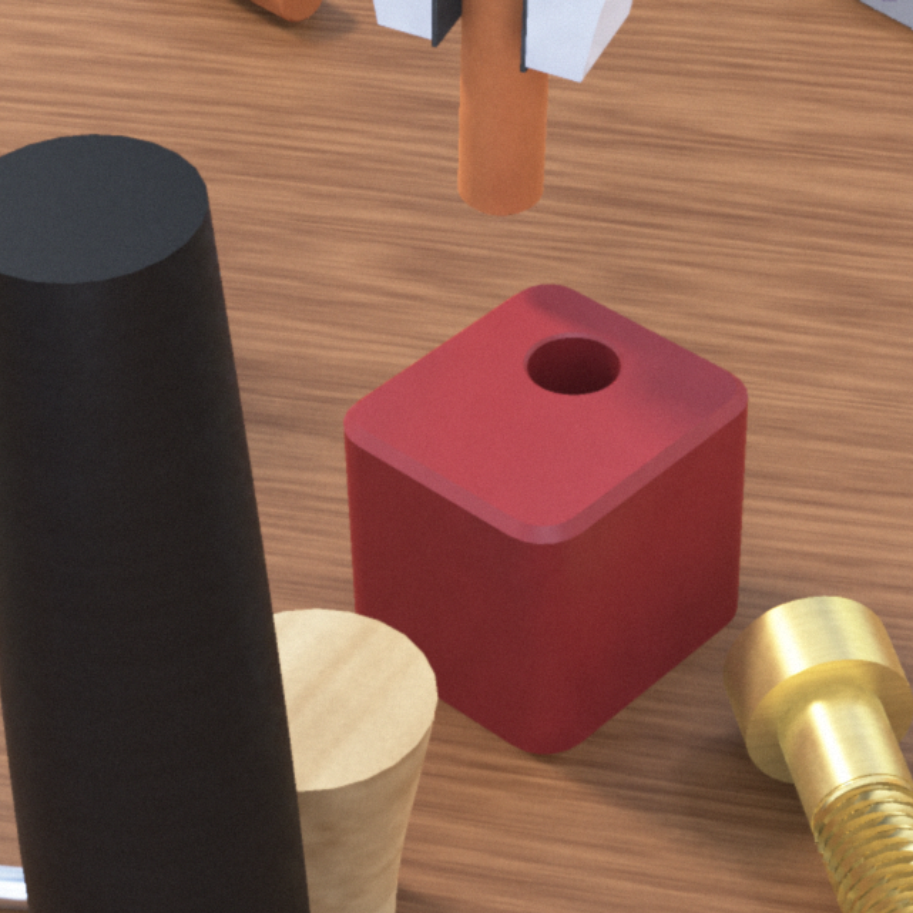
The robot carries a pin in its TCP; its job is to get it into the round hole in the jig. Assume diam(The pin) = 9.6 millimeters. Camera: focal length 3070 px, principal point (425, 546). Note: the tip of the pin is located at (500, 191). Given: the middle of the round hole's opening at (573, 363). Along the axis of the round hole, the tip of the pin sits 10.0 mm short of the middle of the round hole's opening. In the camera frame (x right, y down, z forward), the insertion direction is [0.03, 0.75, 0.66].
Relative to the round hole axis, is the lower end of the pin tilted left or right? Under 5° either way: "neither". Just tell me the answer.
neither
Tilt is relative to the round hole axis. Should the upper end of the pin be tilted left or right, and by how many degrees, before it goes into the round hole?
Left, 2 degrees
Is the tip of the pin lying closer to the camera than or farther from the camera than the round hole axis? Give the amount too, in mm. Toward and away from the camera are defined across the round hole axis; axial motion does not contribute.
Farther, 18.8 mm
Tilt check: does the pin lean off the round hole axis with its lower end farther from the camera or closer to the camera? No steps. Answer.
Farther
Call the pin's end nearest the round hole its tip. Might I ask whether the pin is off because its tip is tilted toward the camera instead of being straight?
No
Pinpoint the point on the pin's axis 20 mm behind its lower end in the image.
(505, 46)
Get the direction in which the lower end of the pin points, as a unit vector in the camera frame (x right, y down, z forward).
[-0.01, 0.70, 0.72]
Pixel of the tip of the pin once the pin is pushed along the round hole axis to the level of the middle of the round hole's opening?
(501, 262)
